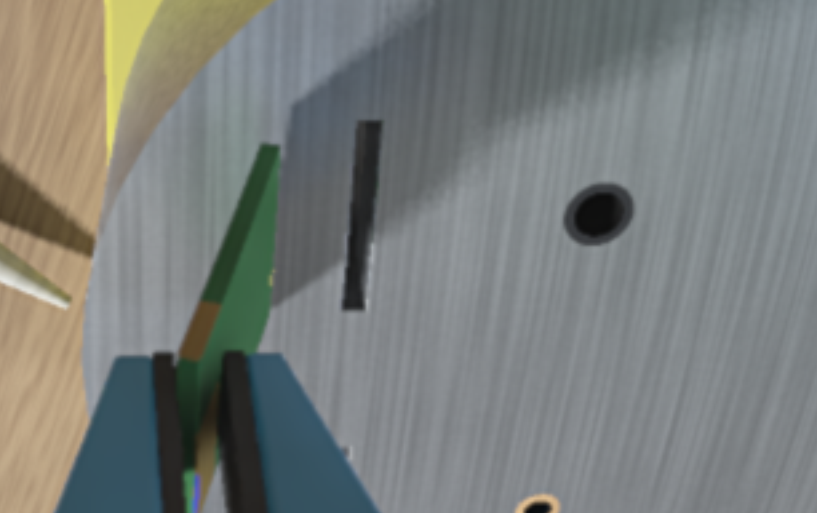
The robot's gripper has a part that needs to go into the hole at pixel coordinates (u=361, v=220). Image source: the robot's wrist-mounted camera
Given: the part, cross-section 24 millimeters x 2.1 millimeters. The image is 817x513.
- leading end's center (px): [266, 231]
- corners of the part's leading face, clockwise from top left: [261, 141], [281, 144], [270, 313], [252, 310]
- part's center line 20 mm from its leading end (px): [220, 358]
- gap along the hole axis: 0.0019 m
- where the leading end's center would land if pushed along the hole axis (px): [266, 222]
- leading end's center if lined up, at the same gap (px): [363, 229]
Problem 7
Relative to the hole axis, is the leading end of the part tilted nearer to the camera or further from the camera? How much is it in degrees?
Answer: 5 deg nearer
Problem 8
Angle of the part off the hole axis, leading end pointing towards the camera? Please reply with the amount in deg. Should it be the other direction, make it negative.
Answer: 5
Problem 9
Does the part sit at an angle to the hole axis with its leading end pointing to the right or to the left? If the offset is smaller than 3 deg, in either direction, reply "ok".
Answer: right
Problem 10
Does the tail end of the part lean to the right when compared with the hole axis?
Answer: no
